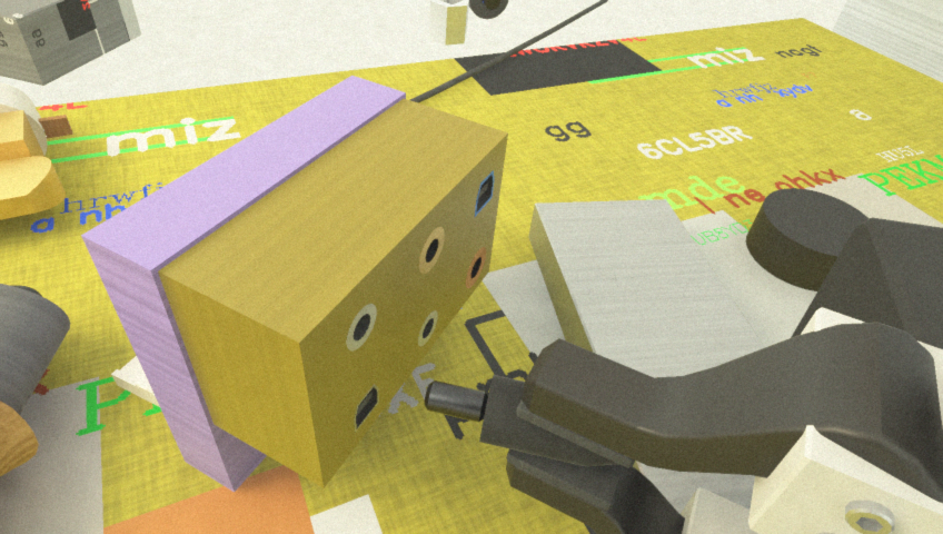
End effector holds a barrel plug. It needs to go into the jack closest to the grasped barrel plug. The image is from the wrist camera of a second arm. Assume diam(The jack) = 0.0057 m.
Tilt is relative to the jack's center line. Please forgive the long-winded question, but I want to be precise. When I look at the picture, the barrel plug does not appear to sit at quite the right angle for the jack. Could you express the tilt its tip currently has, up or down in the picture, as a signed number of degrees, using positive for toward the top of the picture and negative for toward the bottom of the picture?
-13°

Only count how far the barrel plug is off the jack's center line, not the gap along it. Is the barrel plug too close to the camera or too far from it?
Too close

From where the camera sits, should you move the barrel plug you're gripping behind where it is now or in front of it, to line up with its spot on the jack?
Behind

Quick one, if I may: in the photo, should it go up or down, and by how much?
Up, 5.8 mm

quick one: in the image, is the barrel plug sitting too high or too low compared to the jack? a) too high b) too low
b

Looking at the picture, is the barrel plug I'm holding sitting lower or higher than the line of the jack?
lower

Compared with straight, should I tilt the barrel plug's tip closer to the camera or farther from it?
Farther from the camera.

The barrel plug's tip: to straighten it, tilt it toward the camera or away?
Away, by 9°.
